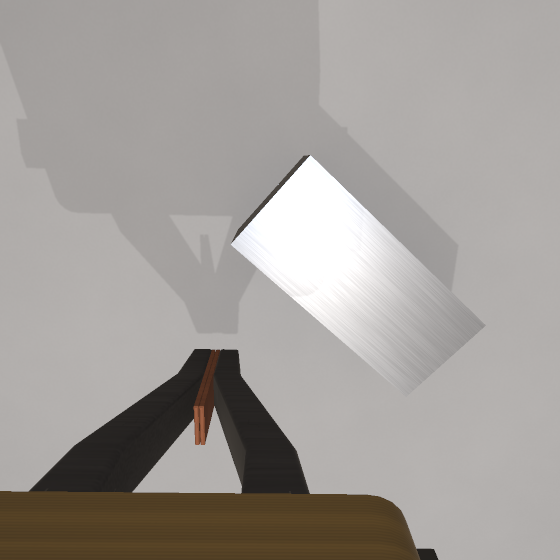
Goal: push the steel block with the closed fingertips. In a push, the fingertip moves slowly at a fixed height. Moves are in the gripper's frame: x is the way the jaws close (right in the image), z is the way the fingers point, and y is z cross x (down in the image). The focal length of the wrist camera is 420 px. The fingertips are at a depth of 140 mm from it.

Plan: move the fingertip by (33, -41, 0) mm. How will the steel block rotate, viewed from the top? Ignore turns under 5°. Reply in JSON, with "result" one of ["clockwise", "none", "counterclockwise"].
{"result": "clockwise"}

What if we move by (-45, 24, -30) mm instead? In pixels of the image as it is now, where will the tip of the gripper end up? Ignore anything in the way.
(40, 491)

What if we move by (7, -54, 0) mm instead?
(238, 201)

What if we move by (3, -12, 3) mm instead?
(226, 326)

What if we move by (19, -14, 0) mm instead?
(274, 326)

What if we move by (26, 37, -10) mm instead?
(292, 480)

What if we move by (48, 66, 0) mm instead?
(346, 525)
